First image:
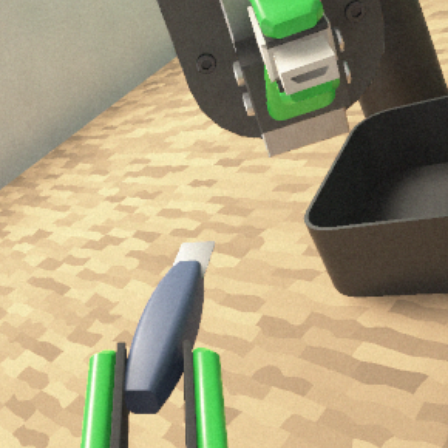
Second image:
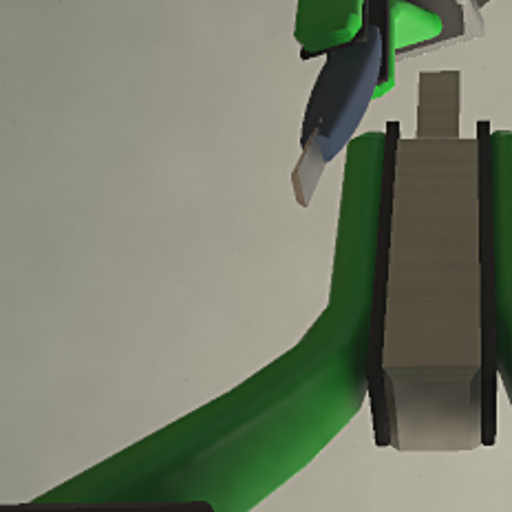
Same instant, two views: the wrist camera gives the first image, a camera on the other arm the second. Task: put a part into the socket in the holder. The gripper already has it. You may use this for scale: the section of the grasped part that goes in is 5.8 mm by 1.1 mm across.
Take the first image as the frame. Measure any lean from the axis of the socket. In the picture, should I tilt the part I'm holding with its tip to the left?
Yes
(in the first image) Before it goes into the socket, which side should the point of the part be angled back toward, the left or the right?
It should be angled back toward the left.
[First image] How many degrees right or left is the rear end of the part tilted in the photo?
12° left.
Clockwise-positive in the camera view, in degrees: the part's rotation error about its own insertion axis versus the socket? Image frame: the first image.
7°
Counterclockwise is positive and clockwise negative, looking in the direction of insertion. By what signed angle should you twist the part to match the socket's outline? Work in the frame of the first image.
+7°
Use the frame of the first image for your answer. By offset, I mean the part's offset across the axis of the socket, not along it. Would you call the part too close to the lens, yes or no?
No
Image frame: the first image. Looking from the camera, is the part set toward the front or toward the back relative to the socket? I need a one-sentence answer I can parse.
It is set toward the back.
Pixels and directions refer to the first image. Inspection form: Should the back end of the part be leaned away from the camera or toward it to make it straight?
The back end should be leaned 8° away from the camera.
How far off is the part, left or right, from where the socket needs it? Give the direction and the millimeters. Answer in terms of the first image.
23.1 mm left
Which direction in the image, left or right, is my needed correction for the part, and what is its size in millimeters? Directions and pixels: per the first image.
Right, 23.1 mm
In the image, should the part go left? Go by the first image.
No
